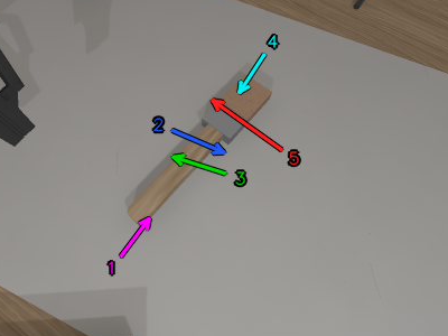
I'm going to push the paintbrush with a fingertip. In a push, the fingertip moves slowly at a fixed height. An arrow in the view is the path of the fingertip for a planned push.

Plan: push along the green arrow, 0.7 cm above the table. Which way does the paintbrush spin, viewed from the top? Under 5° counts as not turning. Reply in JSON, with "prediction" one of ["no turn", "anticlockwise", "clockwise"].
{"prediction": "clockwise"}
